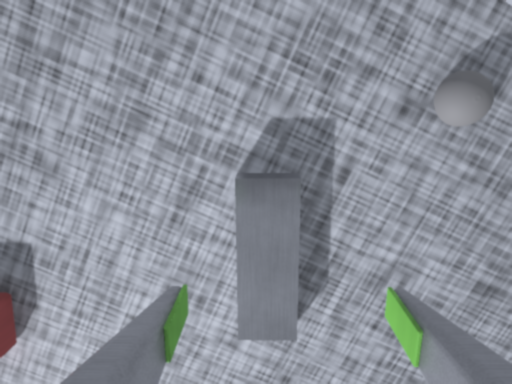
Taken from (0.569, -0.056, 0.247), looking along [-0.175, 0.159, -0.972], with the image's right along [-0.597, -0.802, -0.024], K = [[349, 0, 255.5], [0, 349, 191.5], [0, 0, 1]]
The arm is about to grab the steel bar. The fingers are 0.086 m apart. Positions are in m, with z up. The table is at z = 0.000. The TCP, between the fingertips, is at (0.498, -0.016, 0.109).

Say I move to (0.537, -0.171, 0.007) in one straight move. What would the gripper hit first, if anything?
Nothing

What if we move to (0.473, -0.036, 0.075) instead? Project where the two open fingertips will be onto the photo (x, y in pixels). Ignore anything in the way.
(260, 278) and (422, 280)

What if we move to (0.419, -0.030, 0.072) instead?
(308, 351) and (459, 353)

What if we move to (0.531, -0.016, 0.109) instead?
(138, 240) and (342, 242)
